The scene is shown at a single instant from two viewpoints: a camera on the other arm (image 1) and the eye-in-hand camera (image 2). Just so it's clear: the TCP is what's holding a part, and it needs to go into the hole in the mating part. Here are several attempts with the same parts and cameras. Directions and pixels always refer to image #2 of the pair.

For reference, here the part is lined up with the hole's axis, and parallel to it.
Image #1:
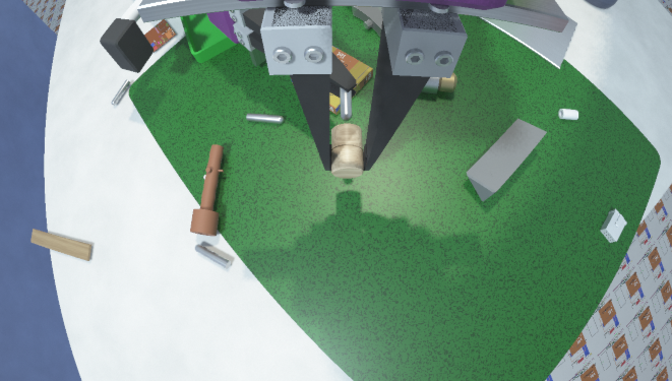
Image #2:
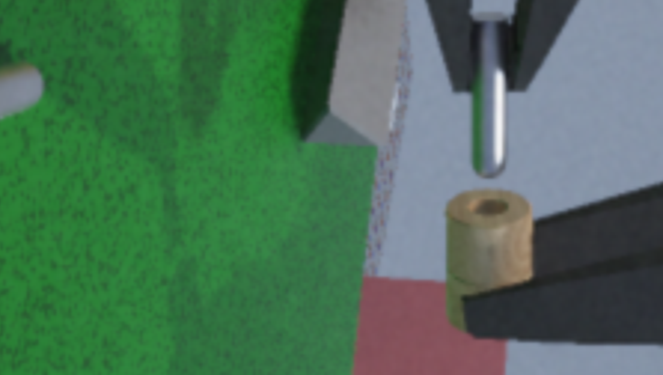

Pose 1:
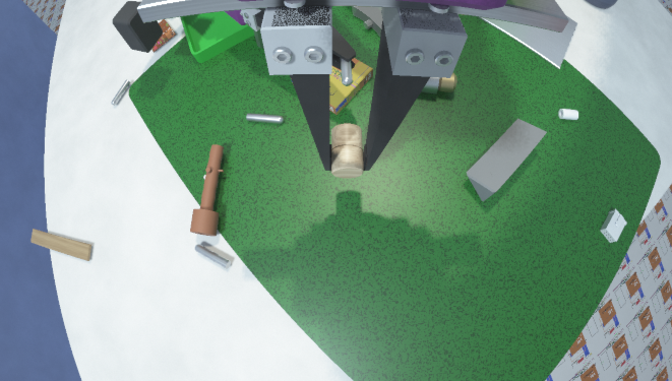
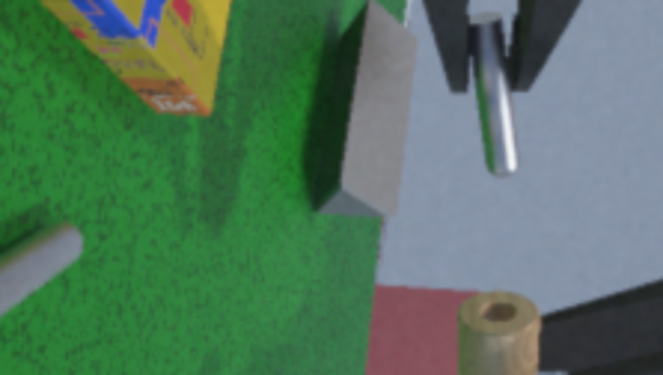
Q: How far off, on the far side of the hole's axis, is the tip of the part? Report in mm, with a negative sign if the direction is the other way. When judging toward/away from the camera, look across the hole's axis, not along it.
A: 1.1
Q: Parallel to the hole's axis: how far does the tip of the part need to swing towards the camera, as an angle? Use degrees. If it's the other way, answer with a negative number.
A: 2
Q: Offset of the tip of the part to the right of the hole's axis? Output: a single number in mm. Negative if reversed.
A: 0.7

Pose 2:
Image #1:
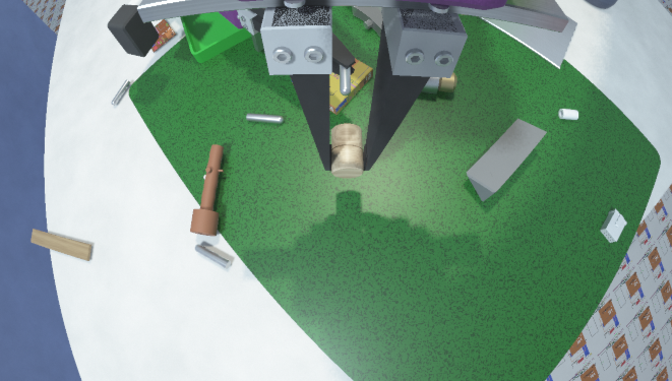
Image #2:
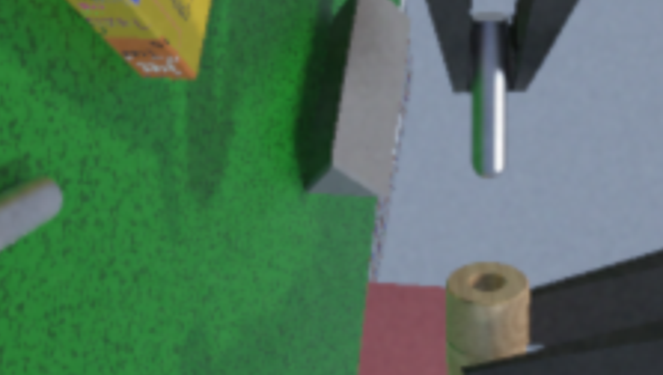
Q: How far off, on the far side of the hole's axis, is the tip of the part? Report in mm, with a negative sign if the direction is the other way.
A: -0.1
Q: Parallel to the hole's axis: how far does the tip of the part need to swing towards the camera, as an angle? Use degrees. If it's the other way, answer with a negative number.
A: 0
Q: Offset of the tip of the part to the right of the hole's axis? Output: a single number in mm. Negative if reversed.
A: 0.1

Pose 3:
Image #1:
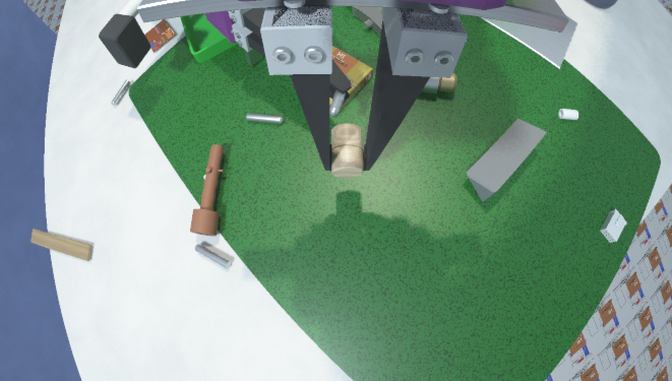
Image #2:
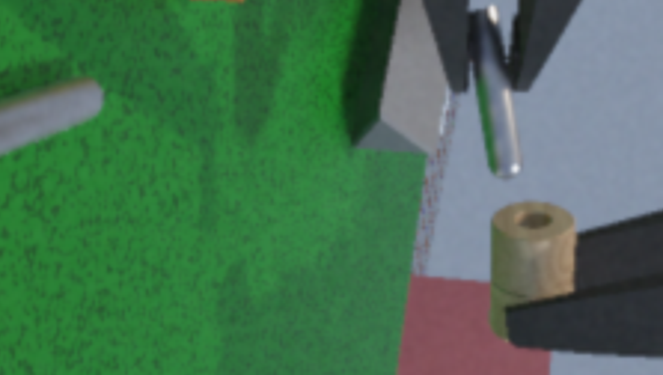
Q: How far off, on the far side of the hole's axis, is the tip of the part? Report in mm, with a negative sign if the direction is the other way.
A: -7.3
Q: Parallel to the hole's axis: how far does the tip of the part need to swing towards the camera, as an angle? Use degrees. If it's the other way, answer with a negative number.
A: -15
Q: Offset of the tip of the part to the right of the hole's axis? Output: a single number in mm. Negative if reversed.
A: -4.7
